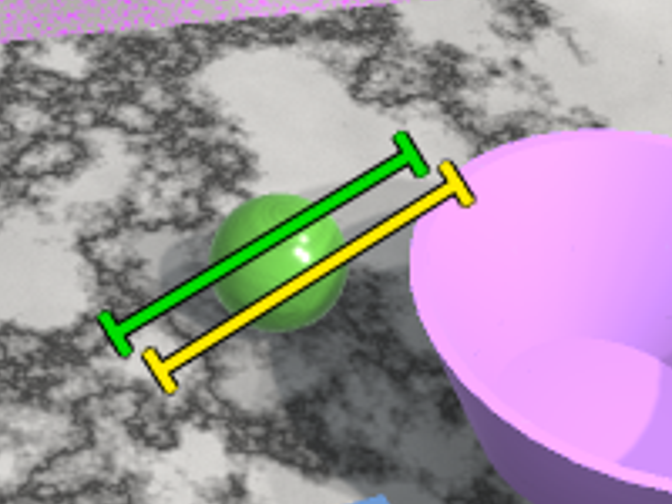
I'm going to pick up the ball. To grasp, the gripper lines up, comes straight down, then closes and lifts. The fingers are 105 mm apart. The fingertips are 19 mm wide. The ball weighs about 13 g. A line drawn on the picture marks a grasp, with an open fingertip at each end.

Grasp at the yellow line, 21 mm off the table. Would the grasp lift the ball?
Yes.
